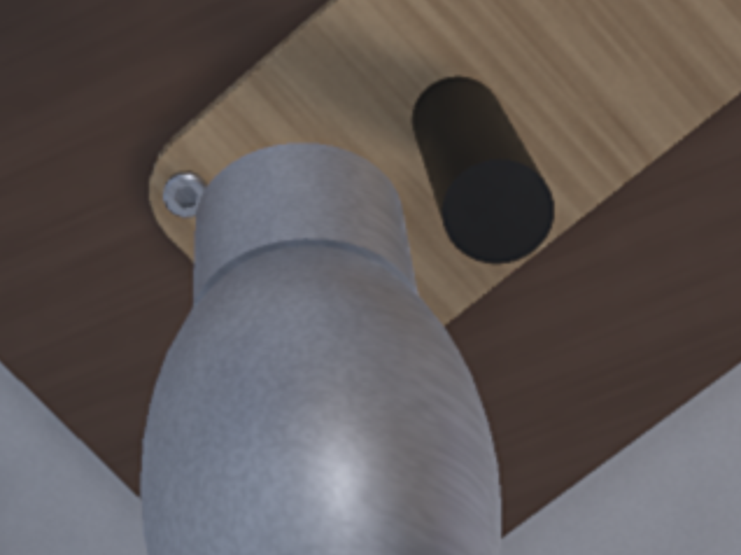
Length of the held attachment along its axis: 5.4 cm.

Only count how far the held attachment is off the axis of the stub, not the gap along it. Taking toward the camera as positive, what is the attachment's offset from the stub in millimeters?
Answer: 4.6 mm

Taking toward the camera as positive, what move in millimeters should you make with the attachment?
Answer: -4.6 mm

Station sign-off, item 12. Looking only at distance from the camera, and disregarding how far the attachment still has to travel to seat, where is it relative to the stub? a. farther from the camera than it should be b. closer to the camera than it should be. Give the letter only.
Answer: b

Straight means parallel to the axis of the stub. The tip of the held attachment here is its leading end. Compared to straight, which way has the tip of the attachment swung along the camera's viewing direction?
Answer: Toward the camera

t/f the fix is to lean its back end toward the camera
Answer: true

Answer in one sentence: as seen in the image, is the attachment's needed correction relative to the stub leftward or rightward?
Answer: Its needed correction is rightward.

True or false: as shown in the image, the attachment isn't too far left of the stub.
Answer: False
